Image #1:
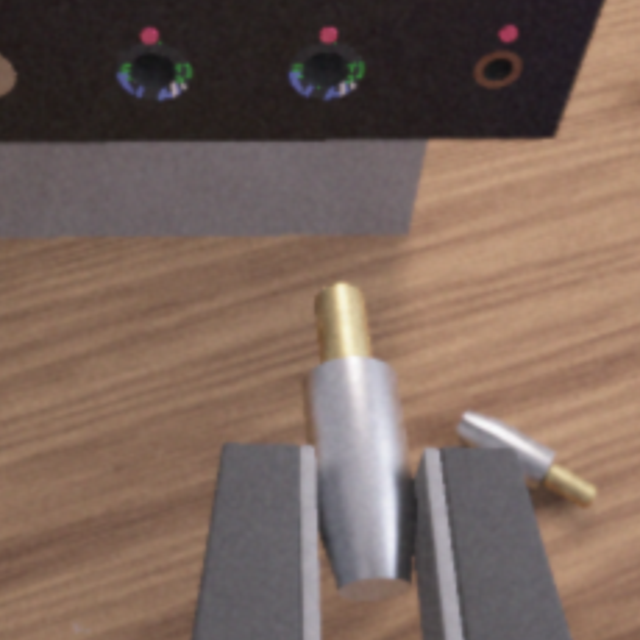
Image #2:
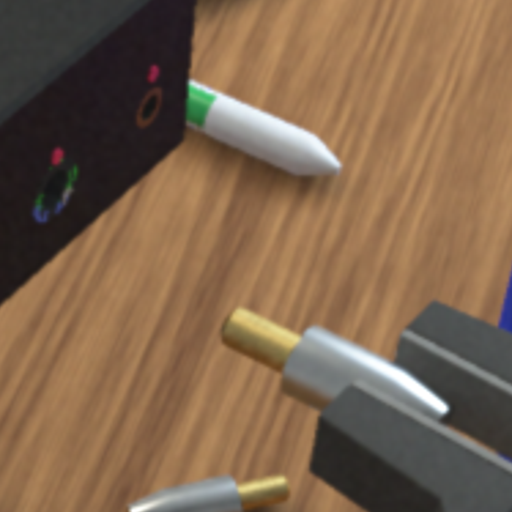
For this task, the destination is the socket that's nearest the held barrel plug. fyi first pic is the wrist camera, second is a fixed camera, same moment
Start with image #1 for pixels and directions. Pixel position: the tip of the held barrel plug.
(337, 293)

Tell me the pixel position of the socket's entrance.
(325, 70)

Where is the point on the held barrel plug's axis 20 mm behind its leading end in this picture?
(359, 465)

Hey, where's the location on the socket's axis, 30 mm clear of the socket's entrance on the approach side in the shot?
(343, 262)

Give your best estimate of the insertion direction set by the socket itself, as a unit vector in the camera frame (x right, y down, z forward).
[0.00, -0.75, 0.66]

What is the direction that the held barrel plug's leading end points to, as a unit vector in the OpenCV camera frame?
[-0.04, -0.75, 0.66]

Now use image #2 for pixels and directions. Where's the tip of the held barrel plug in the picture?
(228, 323)

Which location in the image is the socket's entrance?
(54, 190)

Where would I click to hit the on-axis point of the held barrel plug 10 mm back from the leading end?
(293, 356)

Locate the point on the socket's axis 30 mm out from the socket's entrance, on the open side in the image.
(241, 286)

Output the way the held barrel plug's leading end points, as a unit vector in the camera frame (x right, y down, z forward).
[-0.80, -0.46, 0.38]

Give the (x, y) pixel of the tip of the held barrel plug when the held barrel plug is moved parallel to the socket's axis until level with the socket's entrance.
(54, 231)

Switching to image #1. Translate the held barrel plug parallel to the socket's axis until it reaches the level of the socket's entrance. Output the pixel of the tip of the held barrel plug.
(322, 114)

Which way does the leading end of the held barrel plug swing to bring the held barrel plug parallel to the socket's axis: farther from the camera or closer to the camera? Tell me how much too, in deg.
0 degrees

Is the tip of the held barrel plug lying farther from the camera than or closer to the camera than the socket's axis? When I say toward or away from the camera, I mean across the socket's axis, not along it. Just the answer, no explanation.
farther

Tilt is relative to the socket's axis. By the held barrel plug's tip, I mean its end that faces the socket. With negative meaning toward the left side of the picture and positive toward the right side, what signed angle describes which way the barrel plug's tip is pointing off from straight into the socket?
-2°

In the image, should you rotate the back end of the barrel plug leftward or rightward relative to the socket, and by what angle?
Leftward, 2°

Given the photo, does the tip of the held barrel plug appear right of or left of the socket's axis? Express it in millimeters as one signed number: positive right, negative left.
-1

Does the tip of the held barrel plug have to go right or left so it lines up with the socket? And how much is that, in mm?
1 mm right
